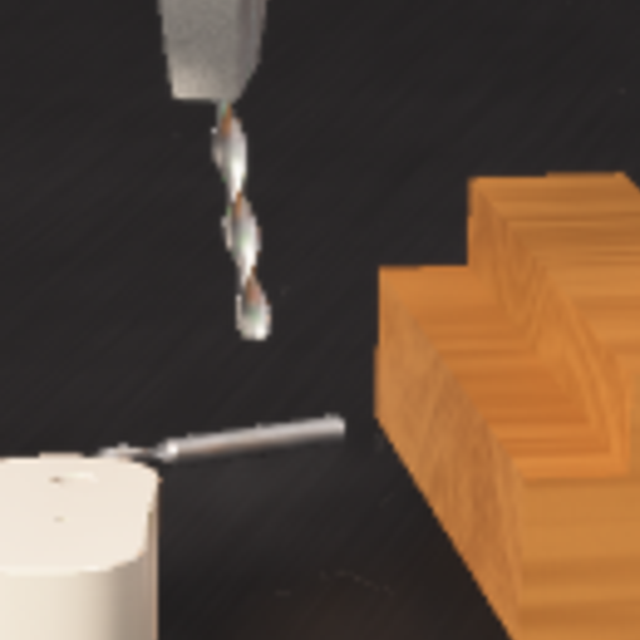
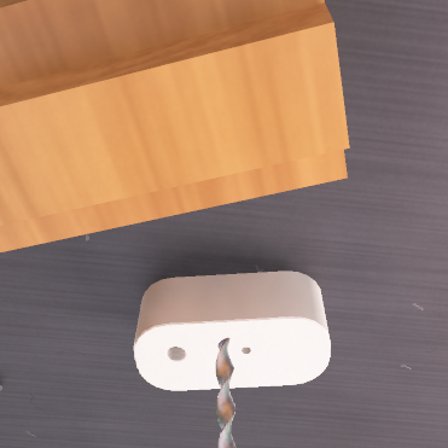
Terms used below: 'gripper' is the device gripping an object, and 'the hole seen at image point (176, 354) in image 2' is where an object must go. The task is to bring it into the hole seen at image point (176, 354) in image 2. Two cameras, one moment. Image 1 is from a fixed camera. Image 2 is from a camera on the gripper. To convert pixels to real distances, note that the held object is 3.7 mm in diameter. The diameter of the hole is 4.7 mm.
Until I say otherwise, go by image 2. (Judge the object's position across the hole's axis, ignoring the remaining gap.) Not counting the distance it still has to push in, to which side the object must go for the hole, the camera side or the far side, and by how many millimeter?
To the far side, 22.7 mm.
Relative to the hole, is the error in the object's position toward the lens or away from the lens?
Toward the lens
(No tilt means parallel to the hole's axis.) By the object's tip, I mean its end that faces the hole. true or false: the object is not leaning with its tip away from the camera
true
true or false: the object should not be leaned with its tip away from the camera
false
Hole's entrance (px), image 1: (73, 479)
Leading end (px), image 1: (255, 334)
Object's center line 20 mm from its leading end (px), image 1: (230, 156)
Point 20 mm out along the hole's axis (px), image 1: (74, 307)
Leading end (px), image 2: (223, 342)
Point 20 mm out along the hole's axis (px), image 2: (170, 415)
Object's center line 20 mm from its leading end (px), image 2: (226, 428)
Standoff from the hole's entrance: 20.1 mm
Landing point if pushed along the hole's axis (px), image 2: (224, 283)
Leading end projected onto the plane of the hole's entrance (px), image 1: (252, 512)
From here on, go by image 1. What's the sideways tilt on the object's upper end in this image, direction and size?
Left, 9°
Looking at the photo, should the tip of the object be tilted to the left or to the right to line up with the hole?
To the left.
